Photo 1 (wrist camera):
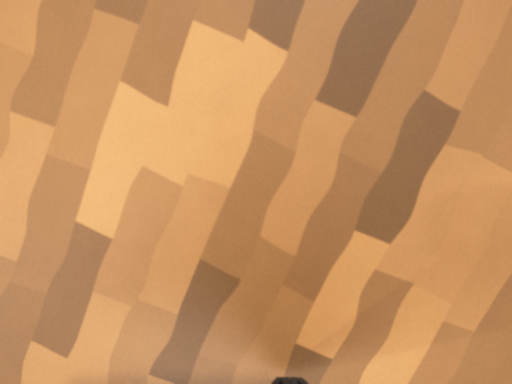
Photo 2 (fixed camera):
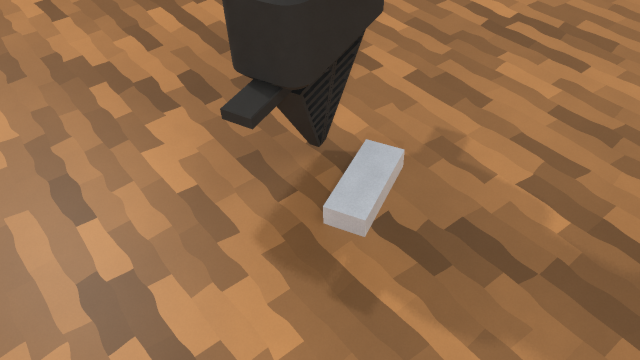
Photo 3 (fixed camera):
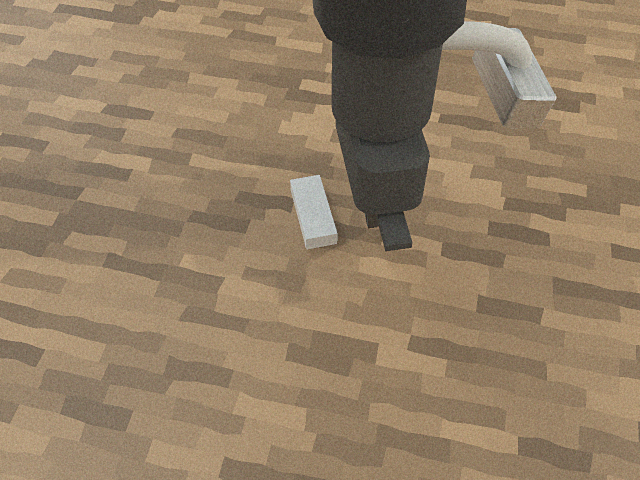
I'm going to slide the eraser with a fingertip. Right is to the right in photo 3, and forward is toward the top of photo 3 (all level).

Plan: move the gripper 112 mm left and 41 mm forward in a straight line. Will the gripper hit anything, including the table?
Yes.
